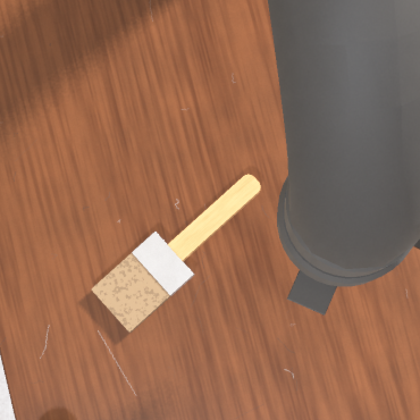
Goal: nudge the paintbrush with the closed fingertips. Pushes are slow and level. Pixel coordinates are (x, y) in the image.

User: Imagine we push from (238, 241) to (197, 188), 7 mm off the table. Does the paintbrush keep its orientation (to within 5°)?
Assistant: No
